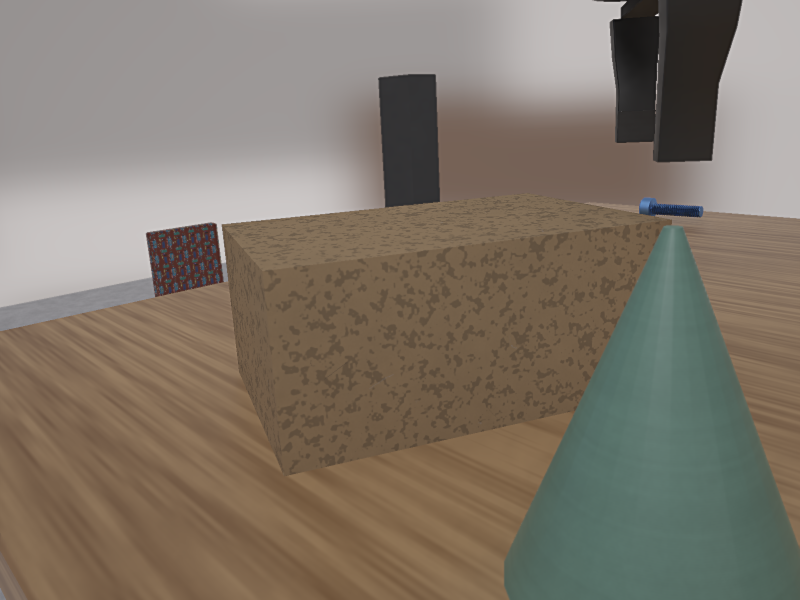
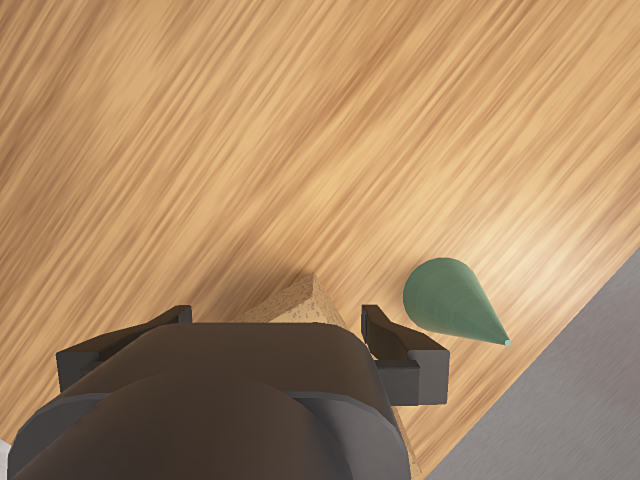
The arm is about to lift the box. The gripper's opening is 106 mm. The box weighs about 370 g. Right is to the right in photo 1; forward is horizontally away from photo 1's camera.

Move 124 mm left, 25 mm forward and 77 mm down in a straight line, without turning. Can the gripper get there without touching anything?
No
